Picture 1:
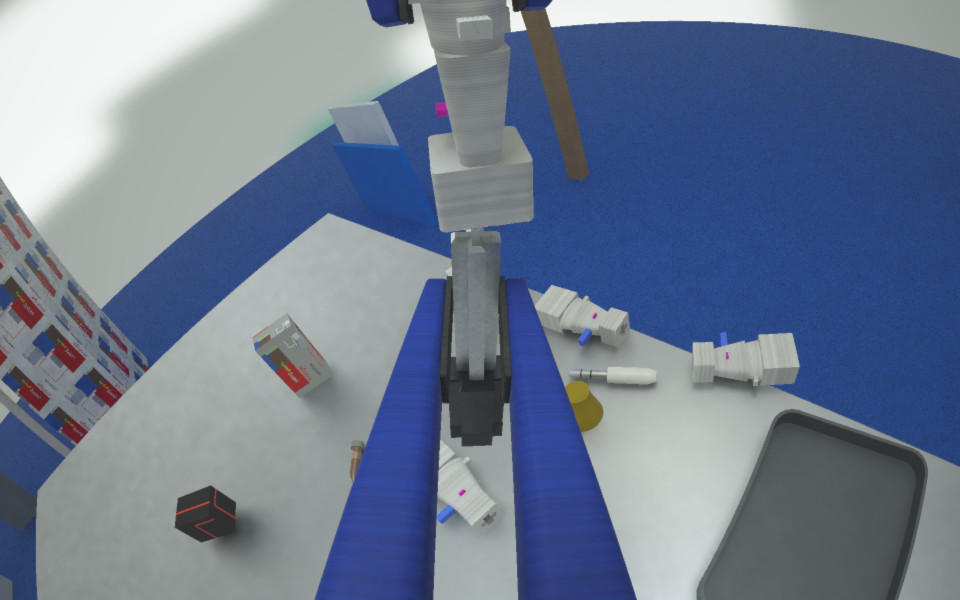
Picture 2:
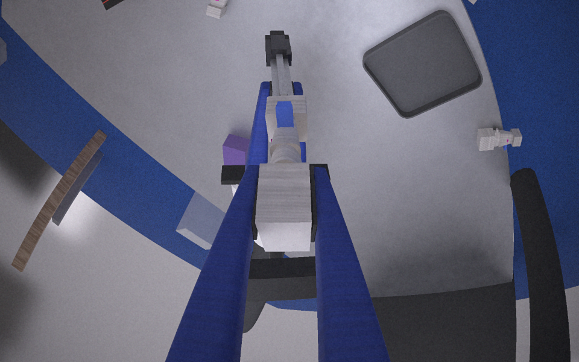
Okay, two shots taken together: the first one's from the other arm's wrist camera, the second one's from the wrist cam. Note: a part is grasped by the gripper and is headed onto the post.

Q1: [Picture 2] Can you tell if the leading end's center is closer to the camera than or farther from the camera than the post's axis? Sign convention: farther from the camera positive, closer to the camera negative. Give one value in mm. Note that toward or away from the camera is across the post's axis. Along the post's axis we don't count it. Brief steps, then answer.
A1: Picture 2: leading end at (287, 110), post at (283, 103)
Picture 1: leading end at (481, 203), post at (475, 234)
Let g be the gap along the axis, d the offset away from picture 2's camera, and s the offset to the right in picture 2
s ≈ 1.7 mm
In picture 2 it looks 4.1 mm out along the axis: 0.62 g + 0.78 d - 0.01 s = 4.1
In picture 1 it looks 7.5 mm out along the axis: 0.83 g - 0.55 d + 0.09 s = 7.5
Solving: g = 8.1 mm, d = -1.2 mm
Final answer: -1.2
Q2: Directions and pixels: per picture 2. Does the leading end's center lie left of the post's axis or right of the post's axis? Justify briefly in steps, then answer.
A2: Leading end at (287, 110), post at (283, 103)
Gap along the axis ≈ 8.1 mm
Pushed straight on, it lands at (286, 101)
Its miss has a component of 2.8 px right
Scale that way ≈ 1.69 px/mm
Offset = 2.8 / 1.69 = 1.7 mm
Final answer: right
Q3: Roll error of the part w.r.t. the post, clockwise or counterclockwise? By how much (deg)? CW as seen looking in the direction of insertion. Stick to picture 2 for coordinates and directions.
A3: counterclockwise, 4°
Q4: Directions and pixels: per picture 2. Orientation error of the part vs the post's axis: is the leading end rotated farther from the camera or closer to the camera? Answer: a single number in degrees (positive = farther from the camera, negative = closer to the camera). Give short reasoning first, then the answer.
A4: Leading end at (287, 110)
50 mm back along its center line: (286, 183)
If it were straight, that would be at (295, 181)
The difference has a component of 0.6 px farther from the camera
At about 1.27 px/mm, that's 0.6 / 1.27 = 0.5 mm
Its rear end leans asin(0.5 / 50) = 1° that way, so its leading end points closer to the camera
Final answer: -1
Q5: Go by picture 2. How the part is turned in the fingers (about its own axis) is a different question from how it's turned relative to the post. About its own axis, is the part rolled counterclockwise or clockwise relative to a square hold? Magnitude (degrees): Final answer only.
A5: counterclockwise, 4°
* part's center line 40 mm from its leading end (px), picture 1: (466, 39)
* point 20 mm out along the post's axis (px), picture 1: (475, 161)
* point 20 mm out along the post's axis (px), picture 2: (286, 126)
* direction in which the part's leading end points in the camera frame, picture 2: [0.01, -0.82, 0.57]
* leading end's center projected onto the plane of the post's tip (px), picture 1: (481, 230)
